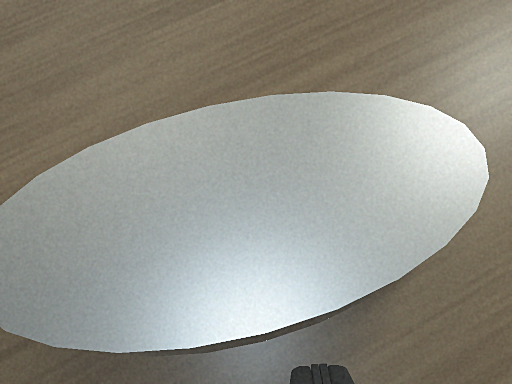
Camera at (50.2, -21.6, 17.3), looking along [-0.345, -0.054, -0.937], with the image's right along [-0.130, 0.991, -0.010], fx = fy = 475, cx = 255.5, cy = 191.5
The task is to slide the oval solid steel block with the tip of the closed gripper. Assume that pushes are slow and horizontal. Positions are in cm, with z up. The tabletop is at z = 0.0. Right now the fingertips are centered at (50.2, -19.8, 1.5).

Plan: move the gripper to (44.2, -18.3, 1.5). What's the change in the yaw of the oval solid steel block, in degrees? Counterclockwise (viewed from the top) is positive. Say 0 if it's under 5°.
25

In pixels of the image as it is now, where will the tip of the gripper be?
(375, 201)

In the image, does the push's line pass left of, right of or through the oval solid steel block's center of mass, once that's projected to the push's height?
Right of it

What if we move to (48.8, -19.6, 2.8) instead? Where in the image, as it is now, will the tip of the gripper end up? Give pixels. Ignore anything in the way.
(334, 326)
